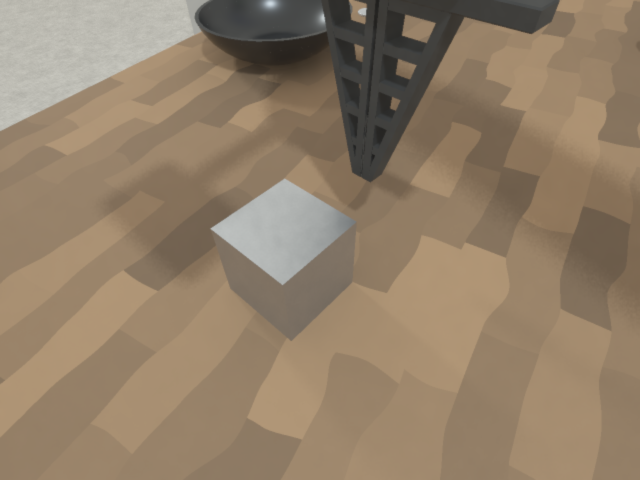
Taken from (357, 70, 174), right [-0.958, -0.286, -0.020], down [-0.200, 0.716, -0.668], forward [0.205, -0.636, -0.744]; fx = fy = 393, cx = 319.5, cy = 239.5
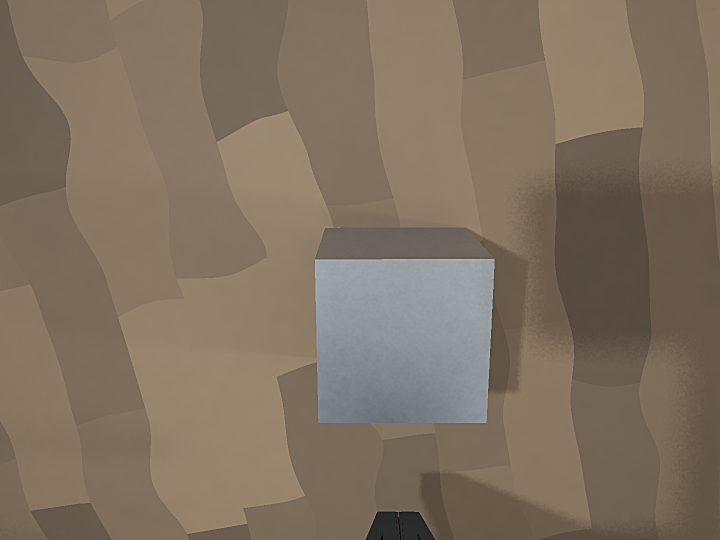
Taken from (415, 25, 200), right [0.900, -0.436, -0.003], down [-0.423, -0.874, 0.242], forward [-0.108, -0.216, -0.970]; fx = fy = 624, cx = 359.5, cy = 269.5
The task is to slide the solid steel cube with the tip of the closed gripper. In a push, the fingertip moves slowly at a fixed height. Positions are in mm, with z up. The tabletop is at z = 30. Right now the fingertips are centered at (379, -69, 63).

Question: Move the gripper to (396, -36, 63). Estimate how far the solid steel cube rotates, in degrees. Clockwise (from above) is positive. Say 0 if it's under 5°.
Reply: 0
